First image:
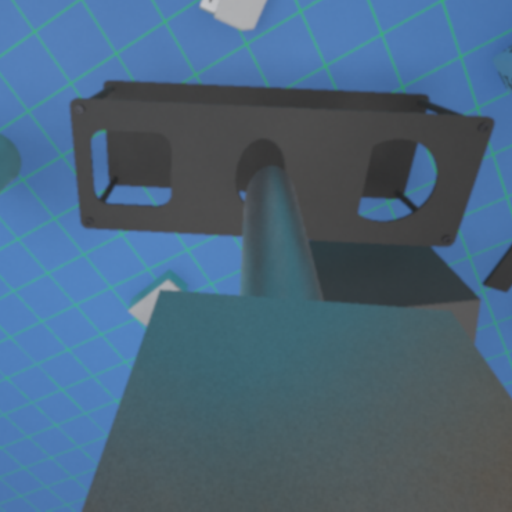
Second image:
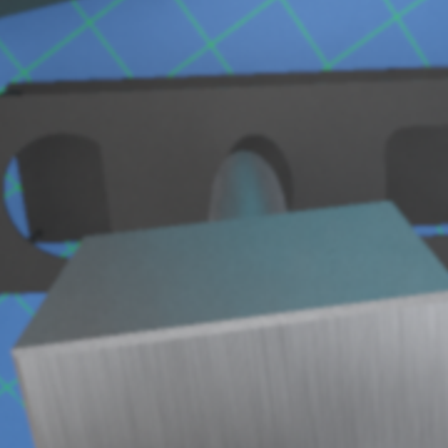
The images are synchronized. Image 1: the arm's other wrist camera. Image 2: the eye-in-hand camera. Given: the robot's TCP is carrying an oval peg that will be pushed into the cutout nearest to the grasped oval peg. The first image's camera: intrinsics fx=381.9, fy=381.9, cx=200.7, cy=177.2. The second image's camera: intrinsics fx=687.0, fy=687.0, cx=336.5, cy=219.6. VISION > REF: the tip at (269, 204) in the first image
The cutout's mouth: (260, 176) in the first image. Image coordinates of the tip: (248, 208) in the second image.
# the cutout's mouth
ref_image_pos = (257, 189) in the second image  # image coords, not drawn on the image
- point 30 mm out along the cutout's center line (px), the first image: (267, 199)
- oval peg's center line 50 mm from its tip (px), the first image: (275, 264)
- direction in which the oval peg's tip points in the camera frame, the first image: [0.12, -0.36, 0.92]
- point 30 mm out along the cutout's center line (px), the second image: (252, 210)
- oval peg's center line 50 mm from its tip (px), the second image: (252, 259)
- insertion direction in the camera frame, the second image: [-0.05, -0.29, 0.96]
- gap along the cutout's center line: 32 mm
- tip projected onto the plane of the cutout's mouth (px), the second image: (254, 185)
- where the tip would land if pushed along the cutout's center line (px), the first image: (262, 178)
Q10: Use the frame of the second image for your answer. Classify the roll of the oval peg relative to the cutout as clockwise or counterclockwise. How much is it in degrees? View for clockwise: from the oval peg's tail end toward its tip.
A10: counterclockwise, 2.8°
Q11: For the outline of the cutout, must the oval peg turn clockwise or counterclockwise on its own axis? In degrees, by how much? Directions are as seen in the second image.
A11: clockwise, 2.8°
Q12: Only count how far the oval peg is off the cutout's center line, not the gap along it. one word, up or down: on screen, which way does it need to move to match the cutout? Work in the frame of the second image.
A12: down
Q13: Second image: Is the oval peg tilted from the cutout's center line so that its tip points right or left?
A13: left
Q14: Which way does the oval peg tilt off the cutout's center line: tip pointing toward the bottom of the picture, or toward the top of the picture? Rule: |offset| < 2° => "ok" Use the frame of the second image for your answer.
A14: ok
